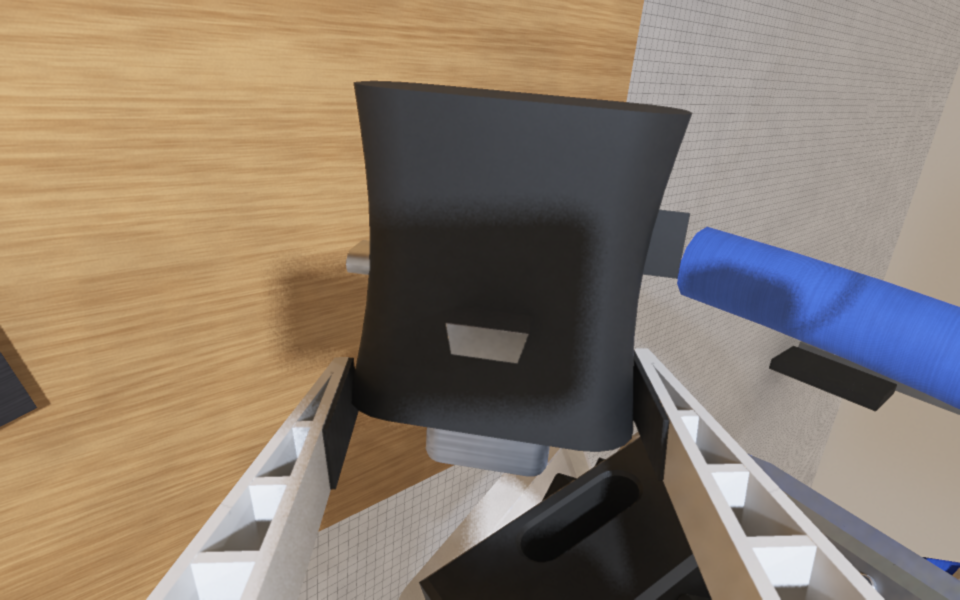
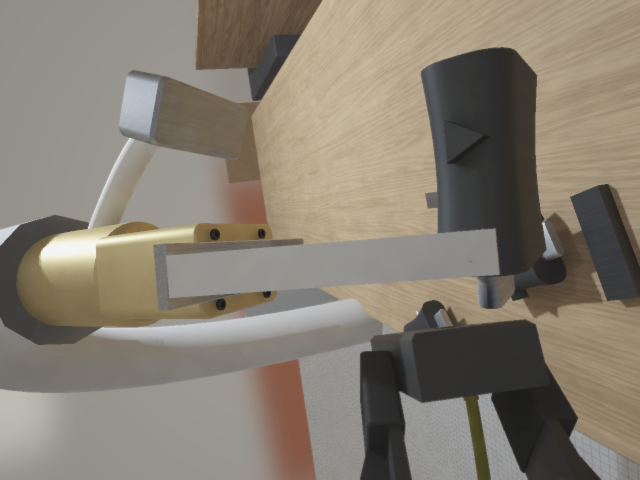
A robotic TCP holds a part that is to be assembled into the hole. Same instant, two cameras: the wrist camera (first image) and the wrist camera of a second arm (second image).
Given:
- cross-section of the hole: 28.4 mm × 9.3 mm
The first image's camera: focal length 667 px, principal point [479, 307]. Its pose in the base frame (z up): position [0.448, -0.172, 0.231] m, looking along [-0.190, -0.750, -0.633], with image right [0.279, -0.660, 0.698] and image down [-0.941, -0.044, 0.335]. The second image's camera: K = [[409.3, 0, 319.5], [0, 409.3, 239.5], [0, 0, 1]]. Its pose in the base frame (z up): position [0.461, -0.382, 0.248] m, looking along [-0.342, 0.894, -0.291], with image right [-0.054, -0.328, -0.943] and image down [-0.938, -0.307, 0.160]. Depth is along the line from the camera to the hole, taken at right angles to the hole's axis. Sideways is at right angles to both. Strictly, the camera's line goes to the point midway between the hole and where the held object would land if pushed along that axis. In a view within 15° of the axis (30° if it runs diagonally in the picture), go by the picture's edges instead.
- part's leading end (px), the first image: [485, 460]
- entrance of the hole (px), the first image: [580, 513]
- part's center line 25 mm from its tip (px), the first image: [495, 354]
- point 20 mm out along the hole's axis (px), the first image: [567, 439]
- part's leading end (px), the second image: [497, 299]
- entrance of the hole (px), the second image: [457, 326]
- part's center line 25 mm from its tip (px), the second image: [493, 227]
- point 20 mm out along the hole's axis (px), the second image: [444, 264]
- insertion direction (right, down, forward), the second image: [0.12, 0.97, -0.23]
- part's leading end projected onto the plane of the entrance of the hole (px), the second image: [502, 320]
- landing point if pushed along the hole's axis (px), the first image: [491, 484]
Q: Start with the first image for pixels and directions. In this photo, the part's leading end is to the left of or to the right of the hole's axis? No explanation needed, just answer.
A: left
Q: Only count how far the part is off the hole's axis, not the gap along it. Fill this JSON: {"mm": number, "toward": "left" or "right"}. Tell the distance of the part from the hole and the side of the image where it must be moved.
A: {"mm": 17, "toward": "right"}
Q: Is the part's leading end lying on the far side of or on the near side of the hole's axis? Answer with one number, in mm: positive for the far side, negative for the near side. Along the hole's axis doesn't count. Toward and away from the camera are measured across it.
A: +13
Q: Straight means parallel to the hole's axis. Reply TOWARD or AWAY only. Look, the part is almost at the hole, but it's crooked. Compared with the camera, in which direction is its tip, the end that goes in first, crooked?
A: TOWARD
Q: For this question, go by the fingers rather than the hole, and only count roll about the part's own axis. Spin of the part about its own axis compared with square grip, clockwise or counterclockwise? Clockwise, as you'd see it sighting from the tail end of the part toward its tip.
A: clockwise
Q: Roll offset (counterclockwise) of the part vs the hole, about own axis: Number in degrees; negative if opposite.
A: -40.6
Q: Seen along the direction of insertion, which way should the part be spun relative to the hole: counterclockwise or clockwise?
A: It should be spun counterclockwise.
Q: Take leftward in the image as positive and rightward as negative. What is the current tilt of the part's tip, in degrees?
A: 16.8°
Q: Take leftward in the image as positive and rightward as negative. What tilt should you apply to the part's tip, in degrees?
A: -16.8°
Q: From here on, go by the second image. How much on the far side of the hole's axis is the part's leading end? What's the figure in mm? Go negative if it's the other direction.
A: +16
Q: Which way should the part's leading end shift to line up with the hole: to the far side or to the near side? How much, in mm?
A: near side, 16 mm
